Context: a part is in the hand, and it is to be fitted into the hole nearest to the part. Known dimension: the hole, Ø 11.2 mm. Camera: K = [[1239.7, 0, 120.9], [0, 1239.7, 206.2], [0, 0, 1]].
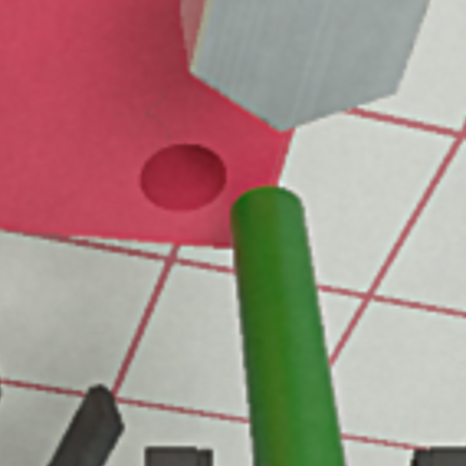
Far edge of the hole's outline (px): (189, 211)
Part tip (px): (266, 213)
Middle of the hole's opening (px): (183, 178)

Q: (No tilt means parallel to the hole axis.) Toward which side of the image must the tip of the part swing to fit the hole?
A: Left

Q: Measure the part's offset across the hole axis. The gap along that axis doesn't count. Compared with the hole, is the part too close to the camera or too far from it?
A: Too far

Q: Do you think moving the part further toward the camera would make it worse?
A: No
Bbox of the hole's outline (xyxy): [139, 143, 226, 211]
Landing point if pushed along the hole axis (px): (263, 199)

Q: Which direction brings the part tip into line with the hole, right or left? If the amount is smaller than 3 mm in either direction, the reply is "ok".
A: Left

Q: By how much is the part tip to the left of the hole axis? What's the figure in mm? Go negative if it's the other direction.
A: -10
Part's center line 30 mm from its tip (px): (290, 396)
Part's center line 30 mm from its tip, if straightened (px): (303, 391)
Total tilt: 3°
